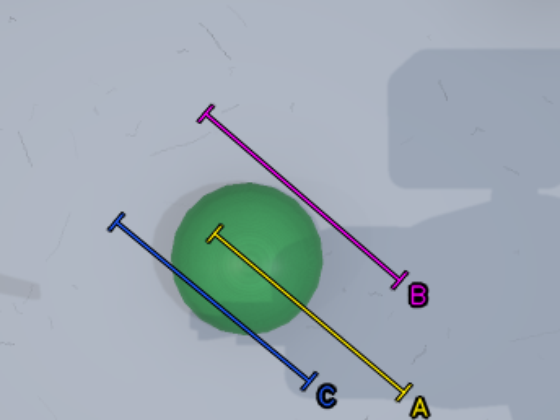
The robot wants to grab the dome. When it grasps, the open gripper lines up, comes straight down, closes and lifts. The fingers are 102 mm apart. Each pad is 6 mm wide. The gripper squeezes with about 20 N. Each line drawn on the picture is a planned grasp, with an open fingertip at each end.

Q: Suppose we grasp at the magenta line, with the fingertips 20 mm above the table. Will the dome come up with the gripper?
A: No
